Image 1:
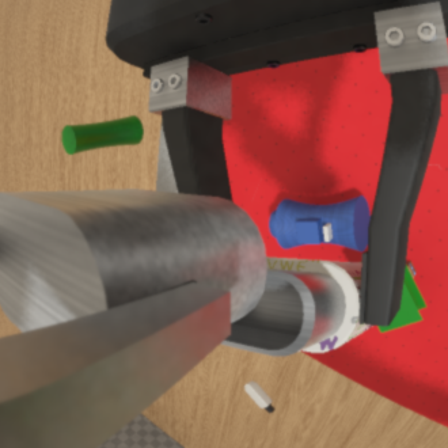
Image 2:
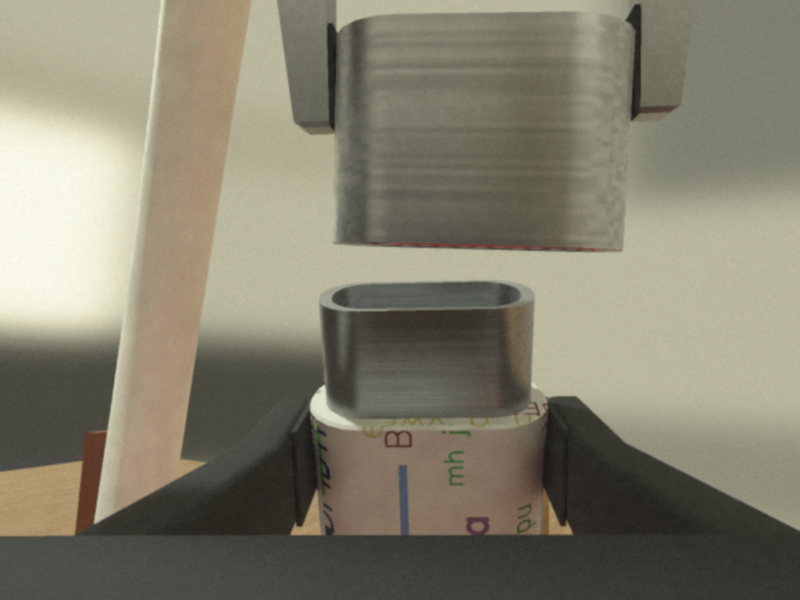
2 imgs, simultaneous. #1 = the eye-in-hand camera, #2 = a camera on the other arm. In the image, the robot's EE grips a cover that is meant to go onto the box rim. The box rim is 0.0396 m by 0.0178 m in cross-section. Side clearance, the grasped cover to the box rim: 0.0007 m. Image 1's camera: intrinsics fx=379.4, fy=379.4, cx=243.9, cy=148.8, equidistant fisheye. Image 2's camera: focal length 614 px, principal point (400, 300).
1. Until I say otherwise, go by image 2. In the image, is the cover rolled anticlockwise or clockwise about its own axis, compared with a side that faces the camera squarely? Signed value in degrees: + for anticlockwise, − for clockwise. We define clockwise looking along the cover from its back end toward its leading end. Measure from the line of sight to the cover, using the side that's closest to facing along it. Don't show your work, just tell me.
1
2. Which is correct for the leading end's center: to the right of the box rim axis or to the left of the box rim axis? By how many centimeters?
0.83 cm right
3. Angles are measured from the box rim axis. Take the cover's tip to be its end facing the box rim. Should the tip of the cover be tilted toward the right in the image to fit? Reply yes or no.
yes
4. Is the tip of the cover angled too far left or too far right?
Too far left
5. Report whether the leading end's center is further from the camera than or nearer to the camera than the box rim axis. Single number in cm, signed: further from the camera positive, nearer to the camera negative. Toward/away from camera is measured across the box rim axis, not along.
-1.09
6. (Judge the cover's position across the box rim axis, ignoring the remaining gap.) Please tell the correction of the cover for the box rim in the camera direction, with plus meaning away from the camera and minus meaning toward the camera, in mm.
+10.9 mm
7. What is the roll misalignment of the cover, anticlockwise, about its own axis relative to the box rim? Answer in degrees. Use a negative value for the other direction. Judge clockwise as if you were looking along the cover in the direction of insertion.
-4
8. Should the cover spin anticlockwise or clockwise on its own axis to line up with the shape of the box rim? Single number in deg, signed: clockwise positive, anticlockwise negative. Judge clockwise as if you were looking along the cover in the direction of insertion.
-4
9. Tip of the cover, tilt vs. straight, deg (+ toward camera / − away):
14°
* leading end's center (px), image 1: (173, 249)
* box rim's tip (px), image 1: (229, 306)
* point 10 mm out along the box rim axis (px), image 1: (200, 309)
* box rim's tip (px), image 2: (425, 294)
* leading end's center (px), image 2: (473, 248)
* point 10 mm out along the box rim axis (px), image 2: (424, 241)
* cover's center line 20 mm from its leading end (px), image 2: (478, 122)
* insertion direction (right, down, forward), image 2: [0.03, 0.95, 0.31]
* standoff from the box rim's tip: 1.12 cm
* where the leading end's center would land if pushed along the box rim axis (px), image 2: (473, 313)
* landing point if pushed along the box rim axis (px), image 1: (205, 253)
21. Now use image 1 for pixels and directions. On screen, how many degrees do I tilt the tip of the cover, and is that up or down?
14°, down
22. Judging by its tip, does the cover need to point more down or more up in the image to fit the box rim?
down
